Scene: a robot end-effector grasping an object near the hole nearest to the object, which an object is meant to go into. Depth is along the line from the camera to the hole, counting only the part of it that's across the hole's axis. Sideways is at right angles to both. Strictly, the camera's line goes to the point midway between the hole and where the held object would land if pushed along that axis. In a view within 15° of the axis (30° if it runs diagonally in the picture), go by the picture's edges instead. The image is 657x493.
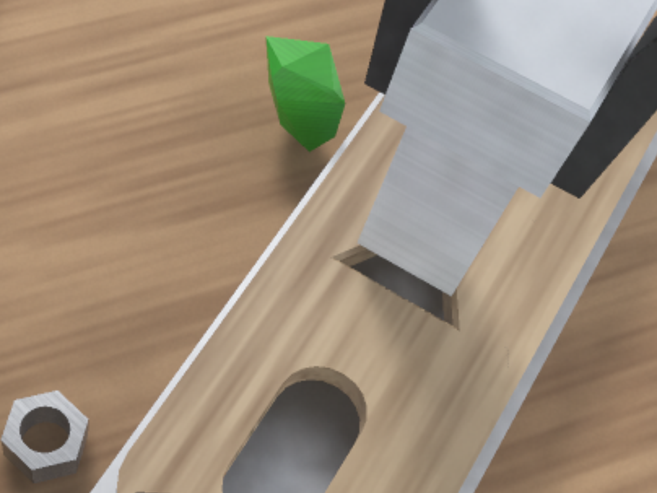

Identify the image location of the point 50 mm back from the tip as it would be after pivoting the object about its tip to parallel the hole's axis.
(500, 87)
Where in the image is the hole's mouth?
(413, 264)
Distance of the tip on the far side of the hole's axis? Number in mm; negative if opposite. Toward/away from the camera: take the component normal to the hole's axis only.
1.1
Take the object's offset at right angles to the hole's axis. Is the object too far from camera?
Yes
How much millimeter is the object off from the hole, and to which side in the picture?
0.8 mm to the left
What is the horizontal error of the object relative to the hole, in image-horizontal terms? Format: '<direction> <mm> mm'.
left 0.8 mm
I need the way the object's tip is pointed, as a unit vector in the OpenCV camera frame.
[-0.08, 0.44, 0.89]
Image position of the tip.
(416, 249)
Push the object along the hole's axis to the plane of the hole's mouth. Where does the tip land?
(412, 258)
